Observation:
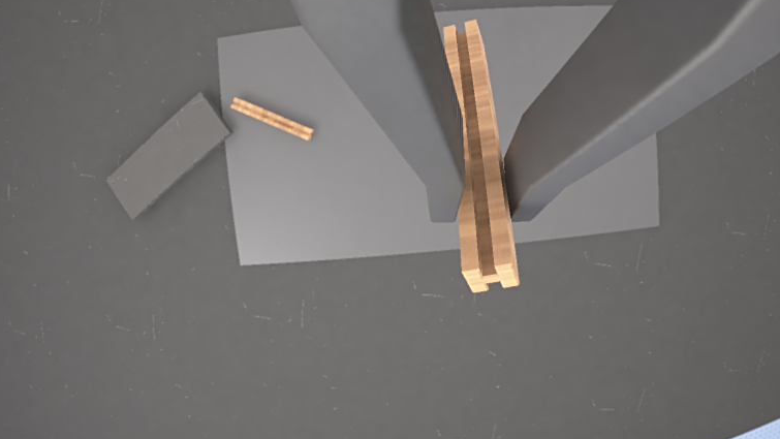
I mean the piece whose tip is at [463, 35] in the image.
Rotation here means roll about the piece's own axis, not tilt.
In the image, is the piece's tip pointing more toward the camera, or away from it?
away
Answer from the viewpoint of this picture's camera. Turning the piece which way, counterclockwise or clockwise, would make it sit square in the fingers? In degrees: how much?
clockwise, 19 deg
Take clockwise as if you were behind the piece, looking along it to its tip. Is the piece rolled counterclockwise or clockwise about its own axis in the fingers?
counterclockwise
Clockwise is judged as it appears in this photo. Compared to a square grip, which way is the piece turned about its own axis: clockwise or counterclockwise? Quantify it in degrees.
counterclockwise, 19 deg
